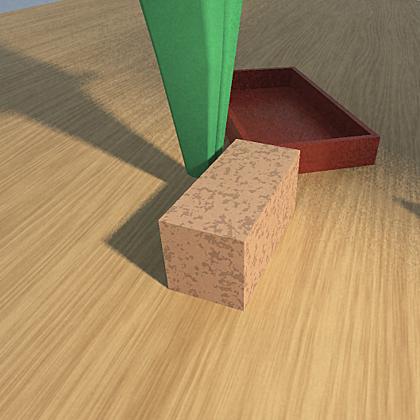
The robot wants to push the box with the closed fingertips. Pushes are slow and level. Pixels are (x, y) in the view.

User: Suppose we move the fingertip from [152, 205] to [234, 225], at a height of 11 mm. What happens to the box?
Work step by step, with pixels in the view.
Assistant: In the view, it goes mostly right.
The center of mass is at [239, 214]. Projected to the push's height, it's at [239, 226].
The push's line passes through the center of mass.
Pushing right, through the center of mass, slides it with almost no turn.
Answer: It slides along with almost no turn.
